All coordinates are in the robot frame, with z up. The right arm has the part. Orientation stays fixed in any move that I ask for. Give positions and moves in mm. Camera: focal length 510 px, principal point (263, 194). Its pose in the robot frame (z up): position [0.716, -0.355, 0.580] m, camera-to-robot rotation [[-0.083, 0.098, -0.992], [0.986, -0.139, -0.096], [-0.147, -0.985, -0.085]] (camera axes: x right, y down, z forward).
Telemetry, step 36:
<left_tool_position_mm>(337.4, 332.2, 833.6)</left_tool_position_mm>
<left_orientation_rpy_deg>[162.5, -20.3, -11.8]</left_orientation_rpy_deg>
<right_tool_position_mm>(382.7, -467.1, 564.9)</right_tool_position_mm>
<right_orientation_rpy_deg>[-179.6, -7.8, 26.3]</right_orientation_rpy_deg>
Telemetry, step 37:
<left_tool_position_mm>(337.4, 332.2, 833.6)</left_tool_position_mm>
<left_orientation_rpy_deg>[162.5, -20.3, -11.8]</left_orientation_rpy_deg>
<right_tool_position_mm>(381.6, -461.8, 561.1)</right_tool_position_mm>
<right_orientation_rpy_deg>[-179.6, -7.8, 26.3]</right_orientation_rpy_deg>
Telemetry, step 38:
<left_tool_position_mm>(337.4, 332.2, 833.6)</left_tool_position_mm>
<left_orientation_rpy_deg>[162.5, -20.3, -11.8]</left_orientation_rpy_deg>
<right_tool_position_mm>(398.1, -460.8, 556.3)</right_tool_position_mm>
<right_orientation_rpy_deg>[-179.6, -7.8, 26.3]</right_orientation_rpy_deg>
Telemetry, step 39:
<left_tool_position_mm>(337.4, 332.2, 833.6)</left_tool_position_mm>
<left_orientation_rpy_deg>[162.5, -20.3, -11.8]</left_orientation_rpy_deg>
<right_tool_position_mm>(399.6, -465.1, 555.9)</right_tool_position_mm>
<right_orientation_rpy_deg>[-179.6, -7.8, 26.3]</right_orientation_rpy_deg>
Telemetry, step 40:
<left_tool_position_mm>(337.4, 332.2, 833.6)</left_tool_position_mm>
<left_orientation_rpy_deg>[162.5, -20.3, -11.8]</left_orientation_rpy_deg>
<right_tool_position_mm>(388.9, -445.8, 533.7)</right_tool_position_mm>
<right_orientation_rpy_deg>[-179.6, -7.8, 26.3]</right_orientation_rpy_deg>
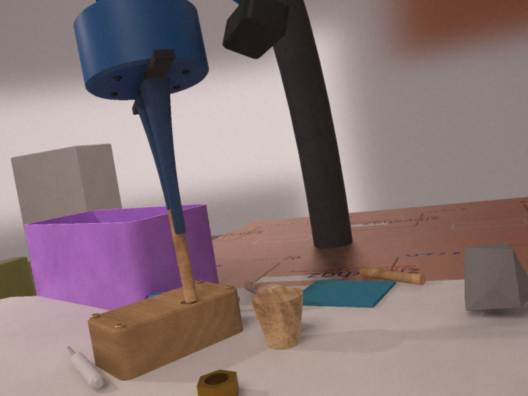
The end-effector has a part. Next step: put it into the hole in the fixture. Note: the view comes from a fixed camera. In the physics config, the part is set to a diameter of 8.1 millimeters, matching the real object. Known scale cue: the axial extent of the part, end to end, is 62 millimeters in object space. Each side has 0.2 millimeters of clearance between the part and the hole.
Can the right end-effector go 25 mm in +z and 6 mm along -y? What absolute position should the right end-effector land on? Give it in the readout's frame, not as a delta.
(388.9, -451.8, 558.7)
